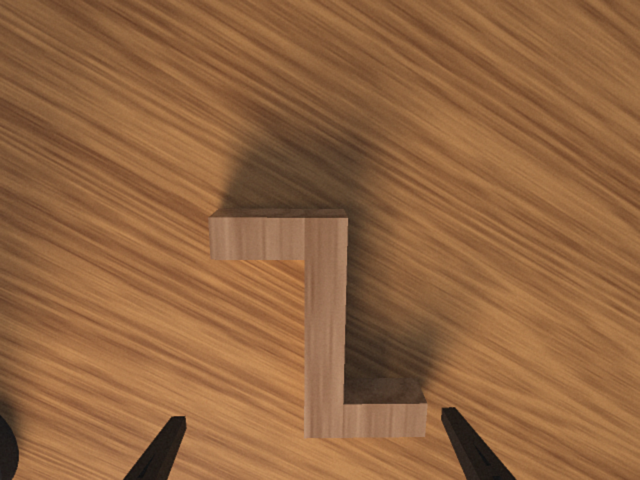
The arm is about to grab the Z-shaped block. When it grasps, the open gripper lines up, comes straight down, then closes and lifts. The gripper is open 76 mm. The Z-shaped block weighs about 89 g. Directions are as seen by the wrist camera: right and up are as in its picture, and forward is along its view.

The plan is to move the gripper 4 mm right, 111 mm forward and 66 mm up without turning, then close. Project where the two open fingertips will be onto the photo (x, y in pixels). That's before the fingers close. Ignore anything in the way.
[255, 217] and [392, 214]

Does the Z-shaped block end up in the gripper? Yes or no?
No
